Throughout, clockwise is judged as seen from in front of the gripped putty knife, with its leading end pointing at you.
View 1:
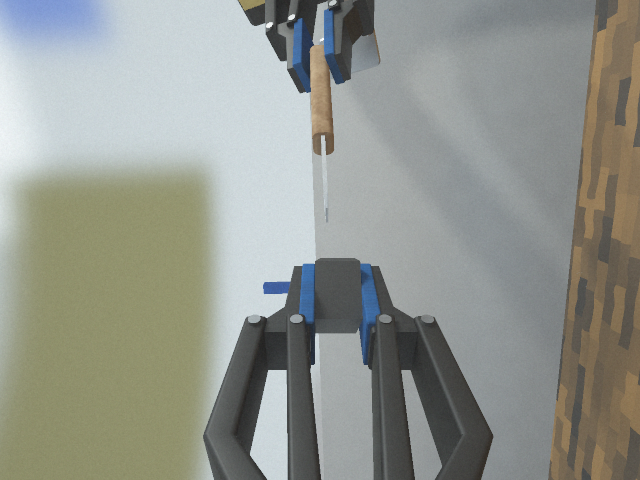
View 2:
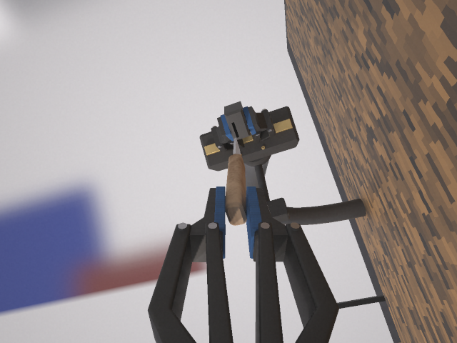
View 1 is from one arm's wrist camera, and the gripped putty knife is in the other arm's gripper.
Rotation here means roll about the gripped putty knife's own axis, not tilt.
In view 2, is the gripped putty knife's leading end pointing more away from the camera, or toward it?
Away
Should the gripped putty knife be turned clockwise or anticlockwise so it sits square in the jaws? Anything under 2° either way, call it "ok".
Anticlockwise
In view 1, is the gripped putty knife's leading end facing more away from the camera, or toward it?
Toward
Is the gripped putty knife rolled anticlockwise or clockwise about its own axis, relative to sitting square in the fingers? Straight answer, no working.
Clockwise
